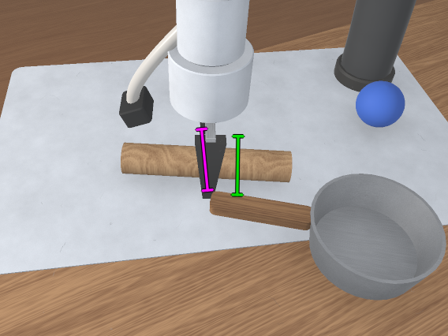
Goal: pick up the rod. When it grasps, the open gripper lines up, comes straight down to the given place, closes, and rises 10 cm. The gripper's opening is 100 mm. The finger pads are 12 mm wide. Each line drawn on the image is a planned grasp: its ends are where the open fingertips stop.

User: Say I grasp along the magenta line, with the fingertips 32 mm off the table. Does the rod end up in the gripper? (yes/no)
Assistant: no
